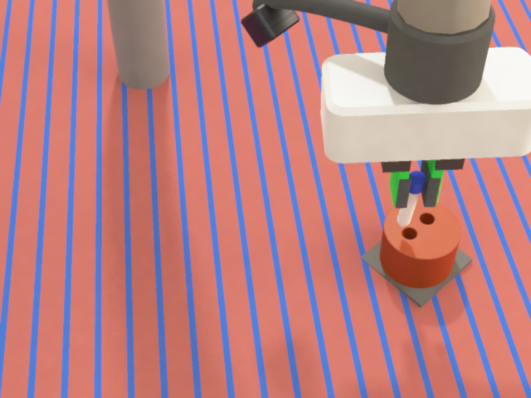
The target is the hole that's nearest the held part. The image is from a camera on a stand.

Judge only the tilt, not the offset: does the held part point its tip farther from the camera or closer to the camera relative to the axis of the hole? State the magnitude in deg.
farther, 10°
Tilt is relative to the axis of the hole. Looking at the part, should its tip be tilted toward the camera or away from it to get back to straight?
toward
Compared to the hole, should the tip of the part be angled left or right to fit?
Right.
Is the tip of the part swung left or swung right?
It's swung left.
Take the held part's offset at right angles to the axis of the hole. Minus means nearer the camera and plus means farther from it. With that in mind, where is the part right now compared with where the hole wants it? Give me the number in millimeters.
-2.0 mm
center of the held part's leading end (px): [401, 225]
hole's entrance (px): [409, 233]
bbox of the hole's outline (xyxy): [401, 227, 417, 239]
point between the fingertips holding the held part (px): [412, 194]
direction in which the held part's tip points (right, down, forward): [0.00, 0.50, 0.87]
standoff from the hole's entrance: 10.3 mm
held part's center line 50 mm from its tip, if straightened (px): [408, 182]
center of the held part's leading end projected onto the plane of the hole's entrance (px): [400, 233]
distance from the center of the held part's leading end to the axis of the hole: 7.1 mm
